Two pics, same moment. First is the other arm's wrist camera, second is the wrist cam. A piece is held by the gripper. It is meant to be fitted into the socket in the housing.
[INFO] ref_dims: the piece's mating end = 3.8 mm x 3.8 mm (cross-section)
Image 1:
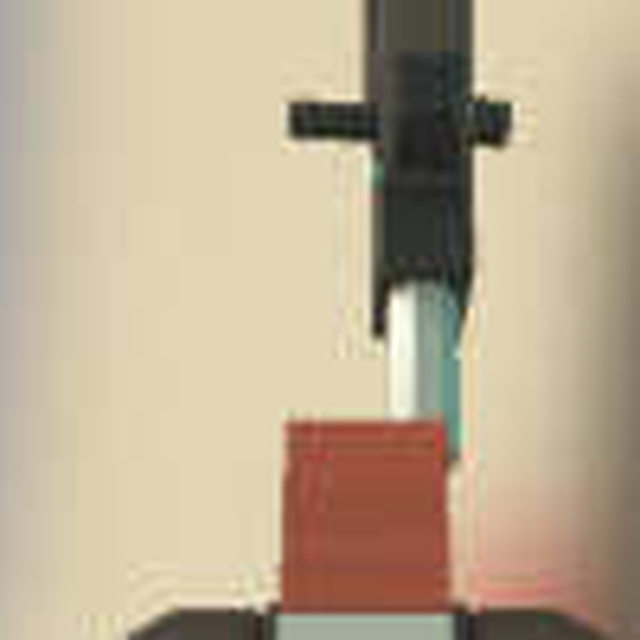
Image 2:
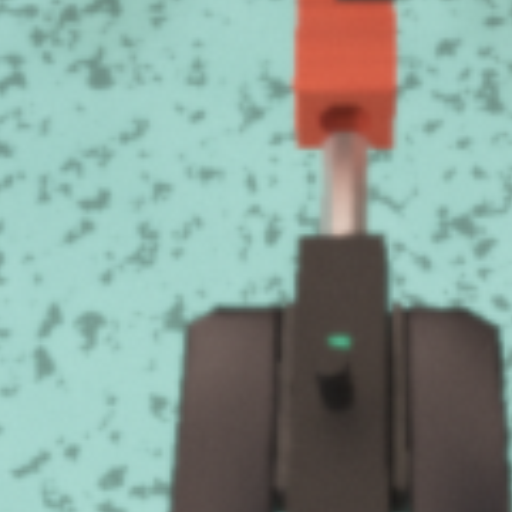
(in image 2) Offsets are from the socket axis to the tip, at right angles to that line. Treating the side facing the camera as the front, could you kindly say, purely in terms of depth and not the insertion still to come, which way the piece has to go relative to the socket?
Toward the front
